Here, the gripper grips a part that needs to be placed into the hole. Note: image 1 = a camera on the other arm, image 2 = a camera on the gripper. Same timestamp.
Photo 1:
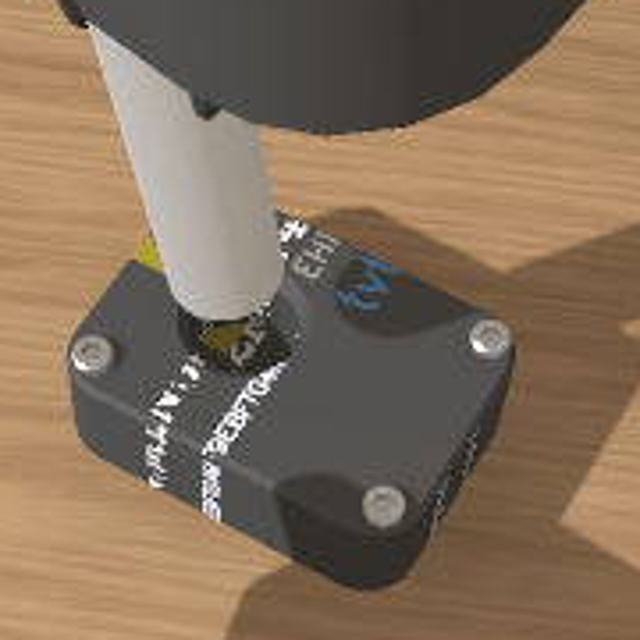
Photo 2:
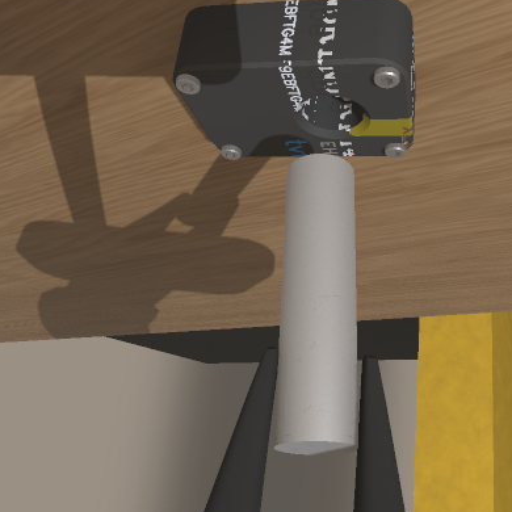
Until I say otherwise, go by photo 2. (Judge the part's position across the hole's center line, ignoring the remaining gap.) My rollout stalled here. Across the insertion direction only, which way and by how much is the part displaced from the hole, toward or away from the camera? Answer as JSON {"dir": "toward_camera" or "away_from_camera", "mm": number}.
{"dir": "toward_camera", "mm": 6}
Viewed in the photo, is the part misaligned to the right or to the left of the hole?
Left
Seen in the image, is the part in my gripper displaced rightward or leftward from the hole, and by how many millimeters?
Leftward, 2 mm
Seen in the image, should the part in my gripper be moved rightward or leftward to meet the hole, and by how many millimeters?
Rightward, 2 mm
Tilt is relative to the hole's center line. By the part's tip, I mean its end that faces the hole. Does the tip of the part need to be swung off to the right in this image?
Yes.
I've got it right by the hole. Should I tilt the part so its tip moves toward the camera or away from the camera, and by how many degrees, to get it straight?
Tip toward the camera, 8°
